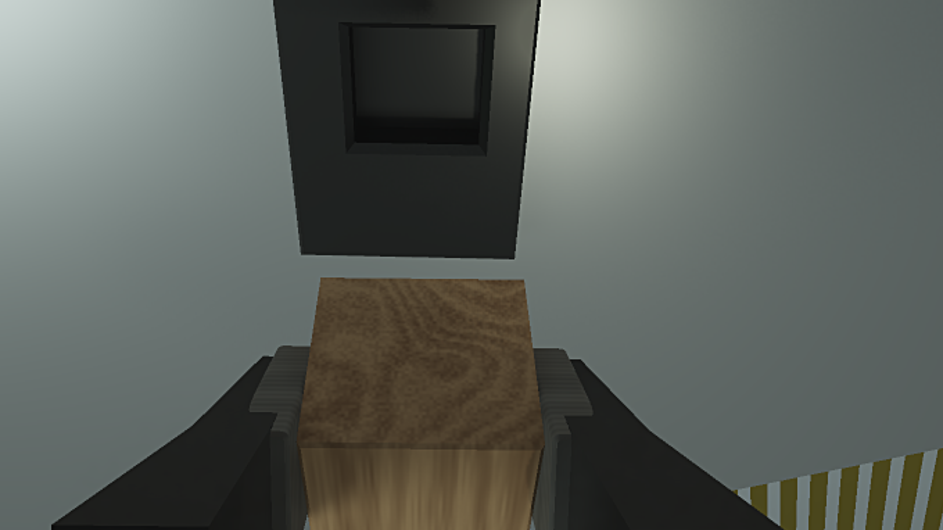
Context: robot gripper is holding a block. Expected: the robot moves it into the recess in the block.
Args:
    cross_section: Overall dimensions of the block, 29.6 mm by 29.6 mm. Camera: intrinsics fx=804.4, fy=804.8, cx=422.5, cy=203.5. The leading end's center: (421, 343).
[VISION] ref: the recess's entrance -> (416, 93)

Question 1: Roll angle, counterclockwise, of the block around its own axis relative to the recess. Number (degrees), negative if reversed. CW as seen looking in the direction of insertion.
0

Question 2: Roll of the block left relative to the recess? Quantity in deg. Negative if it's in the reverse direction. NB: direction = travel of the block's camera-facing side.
0

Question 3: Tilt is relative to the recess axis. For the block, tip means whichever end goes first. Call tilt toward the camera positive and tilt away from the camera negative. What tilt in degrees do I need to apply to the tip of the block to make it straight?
-2°

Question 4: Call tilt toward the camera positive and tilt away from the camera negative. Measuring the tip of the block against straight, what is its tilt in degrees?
+2°

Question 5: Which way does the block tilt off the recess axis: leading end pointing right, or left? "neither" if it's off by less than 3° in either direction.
neither

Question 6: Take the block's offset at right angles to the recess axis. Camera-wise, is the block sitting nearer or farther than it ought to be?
farther

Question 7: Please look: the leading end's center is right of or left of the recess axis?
right

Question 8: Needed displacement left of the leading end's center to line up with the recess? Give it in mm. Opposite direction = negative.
3.1
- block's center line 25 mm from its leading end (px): (420, 487)
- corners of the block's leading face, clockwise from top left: (324, 277), (520, 279), (505, 400), (336, 398)
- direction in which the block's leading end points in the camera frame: [0.01, -0.64, 0.77]
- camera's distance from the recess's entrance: 18.9 cm
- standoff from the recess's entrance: 76.5 mm
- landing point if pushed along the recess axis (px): (429, 100)
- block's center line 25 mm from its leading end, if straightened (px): (417, 482)
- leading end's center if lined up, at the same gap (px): (402, 334)
